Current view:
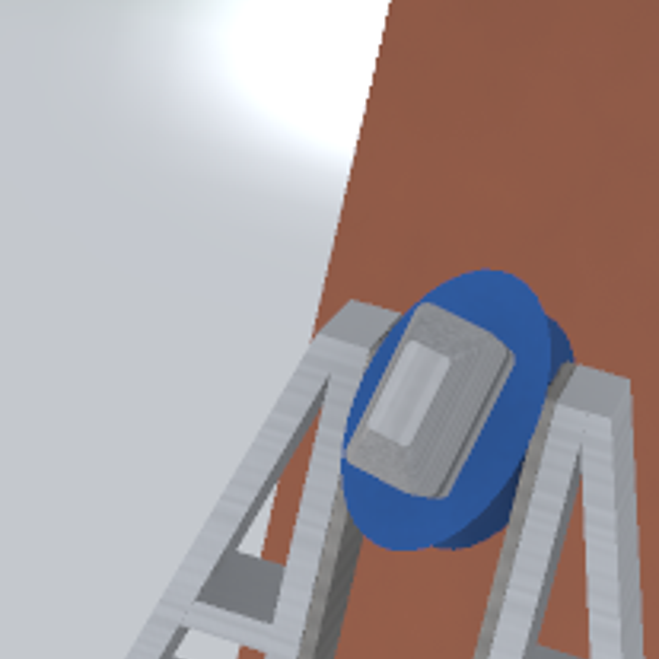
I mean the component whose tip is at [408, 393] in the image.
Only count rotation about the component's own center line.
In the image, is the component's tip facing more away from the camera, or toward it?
toward
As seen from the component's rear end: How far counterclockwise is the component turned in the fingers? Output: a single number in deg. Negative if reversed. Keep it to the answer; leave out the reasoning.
10
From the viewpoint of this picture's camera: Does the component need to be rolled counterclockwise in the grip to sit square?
yes
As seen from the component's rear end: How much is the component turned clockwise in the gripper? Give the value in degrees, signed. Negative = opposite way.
-10
